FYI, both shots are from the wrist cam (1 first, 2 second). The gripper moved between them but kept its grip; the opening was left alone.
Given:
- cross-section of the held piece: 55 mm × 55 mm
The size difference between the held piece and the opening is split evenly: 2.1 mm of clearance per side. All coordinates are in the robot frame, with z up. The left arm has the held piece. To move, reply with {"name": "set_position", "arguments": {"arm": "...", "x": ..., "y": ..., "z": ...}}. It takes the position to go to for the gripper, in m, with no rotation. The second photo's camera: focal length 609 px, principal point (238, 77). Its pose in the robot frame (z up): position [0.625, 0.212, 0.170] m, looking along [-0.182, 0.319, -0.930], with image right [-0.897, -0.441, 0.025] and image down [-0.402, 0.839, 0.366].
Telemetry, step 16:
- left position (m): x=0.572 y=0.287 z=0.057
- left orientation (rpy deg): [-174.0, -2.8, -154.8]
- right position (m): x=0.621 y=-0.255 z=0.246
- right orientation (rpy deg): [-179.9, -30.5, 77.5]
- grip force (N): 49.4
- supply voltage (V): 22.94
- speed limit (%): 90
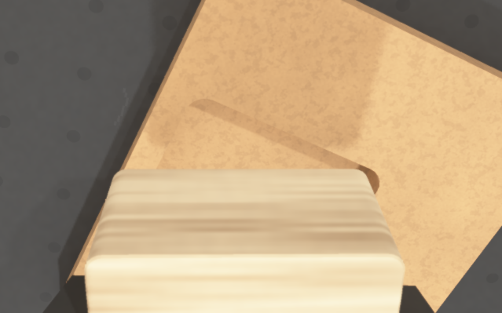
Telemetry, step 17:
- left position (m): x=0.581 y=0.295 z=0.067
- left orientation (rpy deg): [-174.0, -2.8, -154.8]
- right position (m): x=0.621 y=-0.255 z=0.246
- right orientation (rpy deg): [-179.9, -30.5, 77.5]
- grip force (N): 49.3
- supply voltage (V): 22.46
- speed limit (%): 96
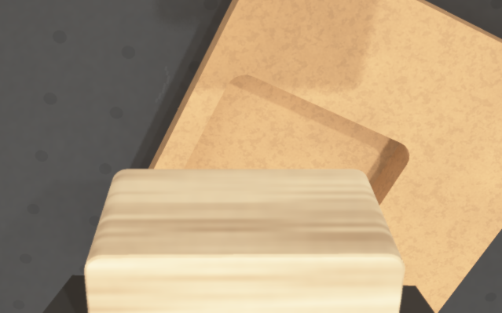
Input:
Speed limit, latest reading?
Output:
96%
